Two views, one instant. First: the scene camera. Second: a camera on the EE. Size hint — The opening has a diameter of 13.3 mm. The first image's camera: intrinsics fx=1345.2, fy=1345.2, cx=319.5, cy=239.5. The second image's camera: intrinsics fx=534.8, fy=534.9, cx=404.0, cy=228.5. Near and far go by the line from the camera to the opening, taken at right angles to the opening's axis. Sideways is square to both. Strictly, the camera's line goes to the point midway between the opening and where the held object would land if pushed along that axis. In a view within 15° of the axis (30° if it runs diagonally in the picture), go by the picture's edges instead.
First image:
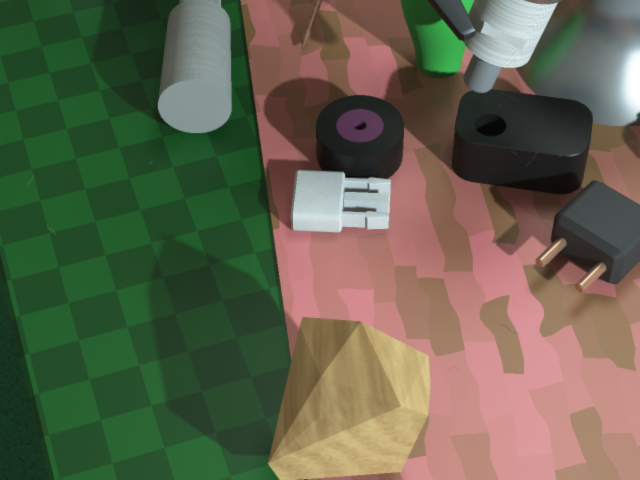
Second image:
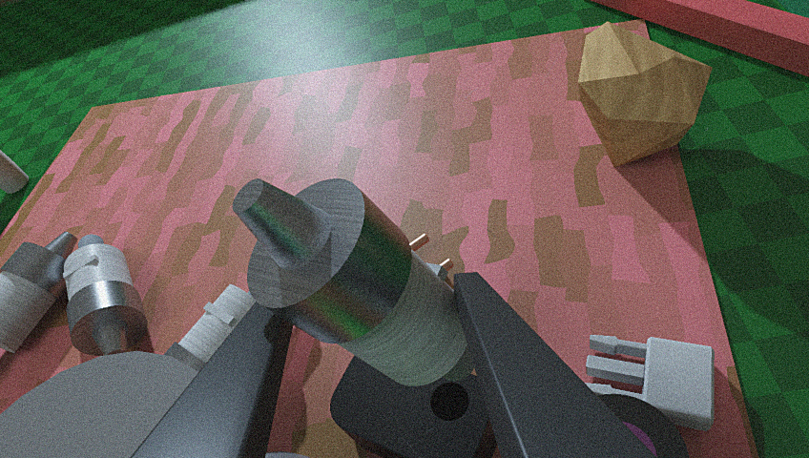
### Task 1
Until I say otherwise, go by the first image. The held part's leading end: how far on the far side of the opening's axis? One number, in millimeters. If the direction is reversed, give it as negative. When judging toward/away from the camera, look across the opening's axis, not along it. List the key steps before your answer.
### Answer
The first image: tip at (476, 83), opening at (490, 125)
The second image: tip at (459, 362), opening at (449, 401)
Let g be the gap along the axis, d the offset away from the first image's camera, and s the offset to the right in the first image
s ≈ -7.2 mm
In the first image it looks 15.9 mm out along the axis: 0.71 g + 0.7 d + 0.01 s = 15.9
In the second image it looks 8.2 mm out along the axis: 0.39 g - 0.62 d + 0.68 s = 8.2
Solving: g = 26.7 mm, d = -4.3 mm
So: -4.3

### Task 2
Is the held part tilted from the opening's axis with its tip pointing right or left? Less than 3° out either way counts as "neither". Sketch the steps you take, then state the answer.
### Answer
Tip at (476, 83)
30 mm back along its center line: (504, 24)
If it were straight, that would be at (482, 25)
The difference has a component of 21.8 px right
At about 2.62 px/mm, that's 21.8 / 2.62 = 8.3 mm
Its rear end leans asin(8.3 / 30) = 16° that way, so its tip points left
So: left

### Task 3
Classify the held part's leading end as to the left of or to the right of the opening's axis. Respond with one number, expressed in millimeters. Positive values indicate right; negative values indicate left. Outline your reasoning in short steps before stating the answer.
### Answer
Tip at (476, 83), opening at (490, 125)
Gap along the axis ≈ 26.6 mm
Pushed straight in, it lands at (472, 130)
Its miss has a component of 17.4 px left
Scale that way ≈ 2.42 px/mm
Offset = 17.4 / 2.42 = 7.2 mm
So: -7.2

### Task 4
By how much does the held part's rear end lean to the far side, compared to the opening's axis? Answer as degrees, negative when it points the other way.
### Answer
+7
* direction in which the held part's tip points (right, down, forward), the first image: [-0.27, 0.67, 0.69]
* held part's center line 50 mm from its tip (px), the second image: (360, 284)
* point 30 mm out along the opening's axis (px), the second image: (429, 364)
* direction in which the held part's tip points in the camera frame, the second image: [0.54, 0.53, 0.65]
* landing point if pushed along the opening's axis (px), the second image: (473, 395)

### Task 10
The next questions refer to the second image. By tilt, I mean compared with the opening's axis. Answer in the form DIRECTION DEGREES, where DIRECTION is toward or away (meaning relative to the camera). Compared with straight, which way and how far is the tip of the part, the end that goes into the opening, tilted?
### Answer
toward 7

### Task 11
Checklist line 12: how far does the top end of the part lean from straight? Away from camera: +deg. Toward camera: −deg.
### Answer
7°
